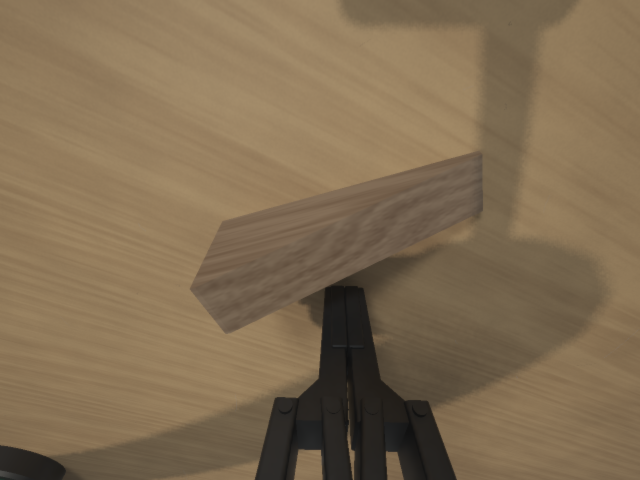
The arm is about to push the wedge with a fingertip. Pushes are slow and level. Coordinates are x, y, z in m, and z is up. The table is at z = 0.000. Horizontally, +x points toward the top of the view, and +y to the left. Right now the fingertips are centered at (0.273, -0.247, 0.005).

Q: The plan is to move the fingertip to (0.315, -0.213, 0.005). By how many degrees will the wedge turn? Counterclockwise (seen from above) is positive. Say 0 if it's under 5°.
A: -28
